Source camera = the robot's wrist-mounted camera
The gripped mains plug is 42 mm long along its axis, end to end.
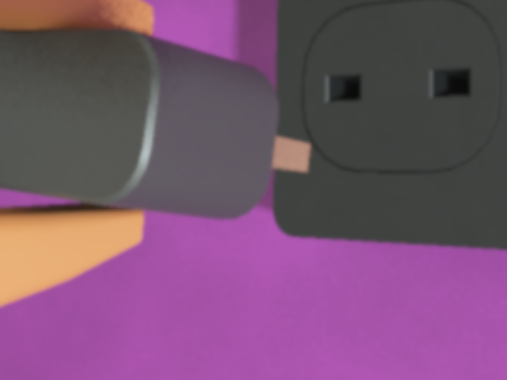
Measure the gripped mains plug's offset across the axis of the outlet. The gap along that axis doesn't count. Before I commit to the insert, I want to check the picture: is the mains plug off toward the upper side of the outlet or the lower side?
It's off toward the lower side in the picture.

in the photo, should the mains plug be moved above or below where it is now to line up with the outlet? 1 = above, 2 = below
1

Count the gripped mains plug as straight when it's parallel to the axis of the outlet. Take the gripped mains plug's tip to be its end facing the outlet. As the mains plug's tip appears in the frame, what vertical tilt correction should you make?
Tip tilted up

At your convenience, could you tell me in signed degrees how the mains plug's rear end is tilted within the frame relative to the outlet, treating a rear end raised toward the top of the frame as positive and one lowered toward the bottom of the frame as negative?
+3°

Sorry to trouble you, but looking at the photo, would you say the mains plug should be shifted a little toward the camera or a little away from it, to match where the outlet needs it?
away

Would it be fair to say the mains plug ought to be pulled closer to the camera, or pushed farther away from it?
pushed

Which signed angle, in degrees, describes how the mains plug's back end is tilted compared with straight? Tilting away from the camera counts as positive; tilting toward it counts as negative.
+2°

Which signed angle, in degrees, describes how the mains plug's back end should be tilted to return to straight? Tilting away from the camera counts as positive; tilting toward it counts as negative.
-2°

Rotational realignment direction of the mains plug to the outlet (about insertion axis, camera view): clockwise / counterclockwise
counterclockwise
